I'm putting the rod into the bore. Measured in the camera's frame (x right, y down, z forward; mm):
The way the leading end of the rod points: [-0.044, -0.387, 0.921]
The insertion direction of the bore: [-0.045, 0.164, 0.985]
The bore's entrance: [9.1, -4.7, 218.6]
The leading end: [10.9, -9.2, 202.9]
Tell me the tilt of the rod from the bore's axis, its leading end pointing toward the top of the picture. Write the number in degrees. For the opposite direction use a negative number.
32

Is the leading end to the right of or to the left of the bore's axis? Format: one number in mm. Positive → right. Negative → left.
1.1

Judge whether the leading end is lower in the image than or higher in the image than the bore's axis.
Higher
